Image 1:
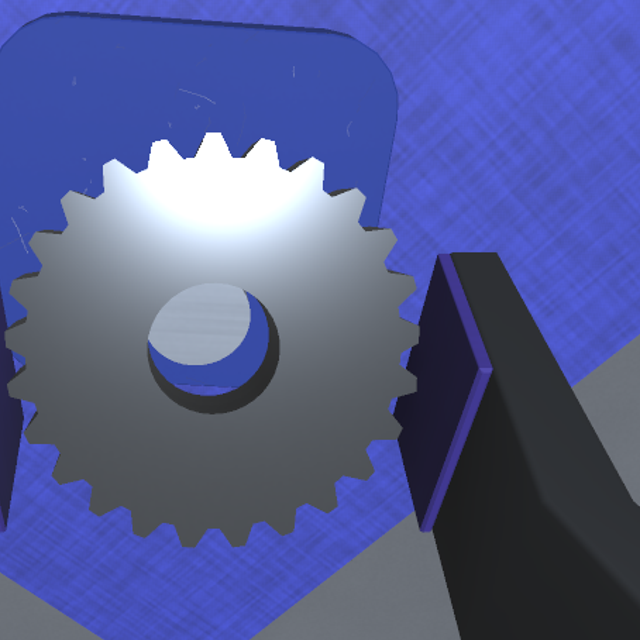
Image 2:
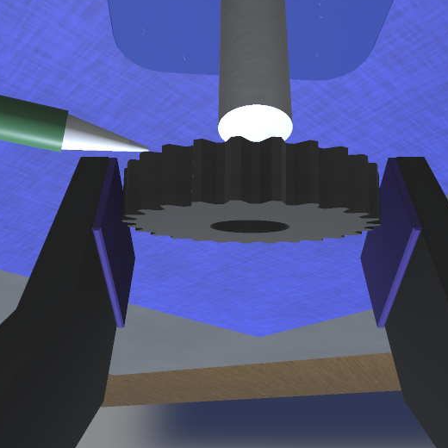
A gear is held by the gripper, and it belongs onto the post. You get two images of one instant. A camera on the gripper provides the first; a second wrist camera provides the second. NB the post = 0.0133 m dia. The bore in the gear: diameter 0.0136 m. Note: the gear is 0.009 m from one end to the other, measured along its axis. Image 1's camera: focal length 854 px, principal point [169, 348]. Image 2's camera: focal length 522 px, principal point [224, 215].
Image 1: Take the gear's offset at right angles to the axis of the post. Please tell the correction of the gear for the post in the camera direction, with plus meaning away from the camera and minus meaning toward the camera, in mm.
+1.6 mm
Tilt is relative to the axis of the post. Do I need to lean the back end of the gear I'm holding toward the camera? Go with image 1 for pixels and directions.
No.
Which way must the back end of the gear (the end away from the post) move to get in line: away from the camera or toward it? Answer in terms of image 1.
Away from the camera
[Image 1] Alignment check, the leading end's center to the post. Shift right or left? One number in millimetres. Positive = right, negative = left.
-1.1
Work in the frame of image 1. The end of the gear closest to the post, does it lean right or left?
It leans left.
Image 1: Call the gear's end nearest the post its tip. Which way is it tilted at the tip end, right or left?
left
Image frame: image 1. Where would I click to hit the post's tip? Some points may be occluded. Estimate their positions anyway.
[196, 317]
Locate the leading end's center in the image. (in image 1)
[208, 336]
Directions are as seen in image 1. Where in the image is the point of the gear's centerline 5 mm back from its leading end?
[211, 343]
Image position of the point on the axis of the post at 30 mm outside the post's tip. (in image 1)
[209, 454]
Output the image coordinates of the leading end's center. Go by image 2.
[250, 177]
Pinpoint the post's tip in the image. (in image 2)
[255, 128]
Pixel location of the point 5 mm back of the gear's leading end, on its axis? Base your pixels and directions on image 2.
[249, 205]
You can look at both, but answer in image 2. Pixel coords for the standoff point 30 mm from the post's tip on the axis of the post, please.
[258, 289]
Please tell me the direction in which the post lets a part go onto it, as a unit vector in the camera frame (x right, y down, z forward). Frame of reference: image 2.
[0.01, -0.89, 0.46]
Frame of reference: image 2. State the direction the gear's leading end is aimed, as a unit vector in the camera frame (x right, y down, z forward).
[0.02, -0.98, 0.18]
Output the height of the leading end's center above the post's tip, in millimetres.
9.0
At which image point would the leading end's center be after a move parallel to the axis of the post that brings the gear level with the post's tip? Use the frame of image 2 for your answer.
[249, 134]
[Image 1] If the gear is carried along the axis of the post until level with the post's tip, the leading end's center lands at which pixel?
[204, 304]
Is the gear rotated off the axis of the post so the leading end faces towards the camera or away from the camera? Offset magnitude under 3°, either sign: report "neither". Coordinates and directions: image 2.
towards
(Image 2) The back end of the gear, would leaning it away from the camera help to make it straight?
No
